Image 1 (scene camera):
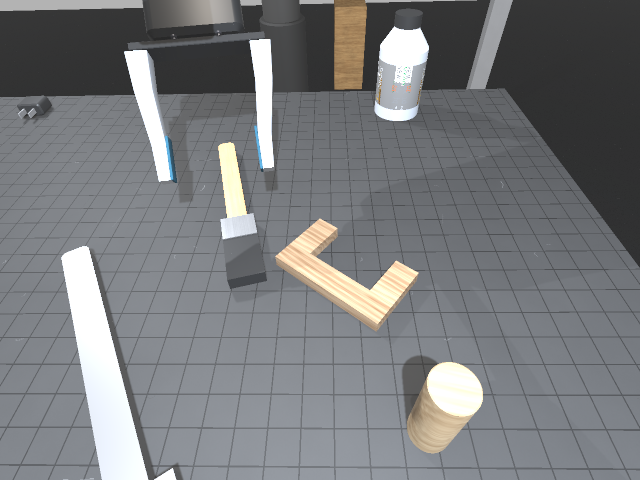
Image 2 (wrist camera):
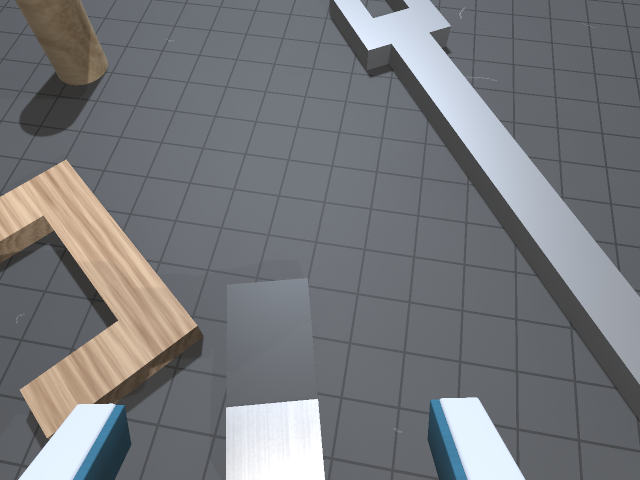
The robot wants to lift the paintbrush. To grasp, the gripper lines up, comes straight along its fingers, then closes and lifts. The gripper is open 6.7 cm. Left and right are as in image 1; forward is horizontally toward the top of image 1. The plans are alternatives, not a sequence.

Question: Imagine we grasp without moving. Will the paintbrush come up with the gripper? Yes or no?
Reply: No

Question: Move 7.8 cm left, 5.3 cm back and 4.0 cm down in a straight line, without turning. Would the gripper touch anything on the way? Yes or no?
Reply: No

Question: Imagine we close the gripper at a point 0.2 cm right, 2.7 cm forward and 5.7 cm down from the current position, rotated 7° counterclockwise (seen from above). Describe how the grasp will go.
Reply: It's held firmly, and lifts cleanly.

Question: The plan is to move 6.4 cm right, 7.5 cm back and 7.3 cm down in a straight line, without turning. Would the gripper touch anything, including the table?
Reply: Yes

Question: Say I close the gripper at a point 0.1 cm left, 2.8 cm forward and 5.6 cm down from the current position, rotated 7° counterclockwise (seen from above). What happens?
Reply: It's held firmly, and lifts cleanly.

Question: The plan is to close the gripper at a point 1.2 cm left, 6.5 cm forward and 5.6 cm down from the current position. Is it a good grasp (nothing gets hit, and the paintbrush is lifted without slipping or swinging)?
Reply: Yes

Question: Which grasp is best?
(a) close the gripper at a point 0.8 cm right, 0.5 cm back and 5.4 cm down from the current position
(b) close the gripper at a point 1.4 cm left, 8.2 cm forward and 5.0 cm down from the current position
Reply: (a)

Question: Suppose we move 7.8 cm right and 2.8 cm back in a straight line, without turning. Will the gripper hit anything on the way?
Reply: No

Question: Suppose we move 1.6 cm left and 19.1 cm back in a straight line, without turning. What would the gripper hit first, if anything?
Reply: Nothing
